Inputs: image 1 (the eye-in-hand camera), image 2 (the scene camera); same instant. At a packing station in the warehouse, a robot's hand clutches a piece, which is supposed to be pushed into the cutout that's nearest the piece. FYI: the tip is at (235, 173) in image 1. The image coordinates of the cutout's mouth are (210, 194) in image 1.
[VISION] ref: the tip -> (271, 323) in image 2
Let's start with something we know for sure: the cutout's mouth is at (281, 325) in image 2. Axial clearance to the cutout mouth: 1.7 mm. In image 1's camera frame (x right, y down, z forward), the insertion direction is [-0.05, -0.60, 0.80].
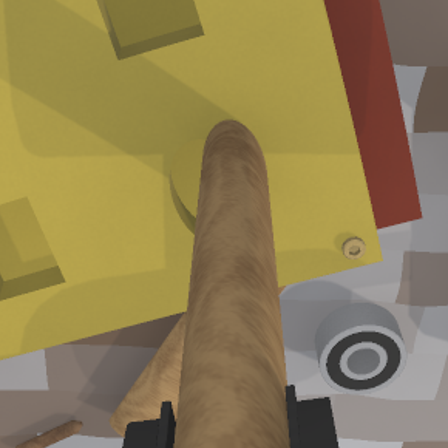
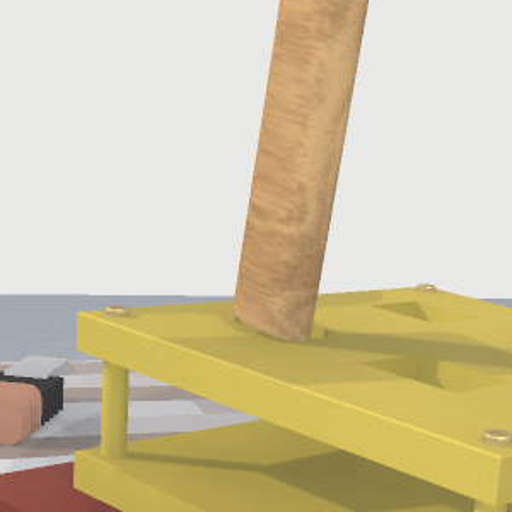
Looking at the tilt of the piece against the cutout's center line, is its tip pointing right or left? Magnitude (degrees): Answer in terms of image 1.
right, 3 degrees
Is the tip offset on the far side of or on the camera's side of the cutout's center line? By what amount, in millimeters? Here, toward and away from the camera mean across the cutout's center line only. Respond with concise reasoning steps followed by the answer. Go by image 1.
Image 1: tip at (235, 173), cutout at (210, 194)
Image 2: tip at (271, 323), cutout at (281, 325)
Let g be the gap along the axis, d the offset away from image 1's camera, and s the offset to the right in image 1
s ≈ 5.2 mm
In image 1 it looks -3.7 mm out along the axis: 0.47 g + 0.88 d - 0.03 s = -3.7
In image 2 it looks 0.3 mm out along the axis: 0.98 g + 0.17 d - 0.1 s = 0.3
Solving: g = 1.7 mm, d = -4.9 mm
Final answer: camera's side, 4.9 mm
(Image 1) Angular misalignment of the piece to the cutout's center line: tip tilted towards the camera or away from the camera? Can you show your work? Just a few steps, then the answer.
Tip at (235, 173)
50 mm back along its center line: (235, 293)
If it were straight, that would be at (254, 327)
The difference has a component of 34.0 px towards the camera
At about 5.73 px/mm, that's 34.0 / 5.73 = 5.9 mm
Its rear end leans asin(5.9 / 50) = 7° that way, so its tip points away from the camera
Final answer: away
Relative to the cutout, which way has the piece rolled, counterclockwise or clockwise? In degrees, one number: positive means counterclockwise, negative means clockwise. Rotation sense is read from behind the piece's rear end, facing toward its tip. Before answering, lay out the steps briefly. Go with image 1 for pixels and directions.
Across its tip, its midline runs from (204, 177) to (266, 168)
Matched to the cutout, that would run from (204, 181) to (265, 165)
So it's rolled about 7° clockwise
Final answer: -7
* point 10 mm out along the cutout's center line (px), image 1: (211, 218)
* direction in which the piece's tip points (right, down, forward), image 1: [0.00, -0.51, 0.86]
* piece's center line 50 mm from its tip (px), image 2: (312, 72)
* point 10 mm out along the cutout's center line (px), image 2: (284, 277)
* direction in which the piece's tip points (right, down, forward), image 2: [-0.22, 0.93, 0.29]
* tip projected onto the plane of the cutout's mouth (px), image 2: (270, 331)
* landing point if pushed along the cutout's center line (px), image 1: (234, 169)
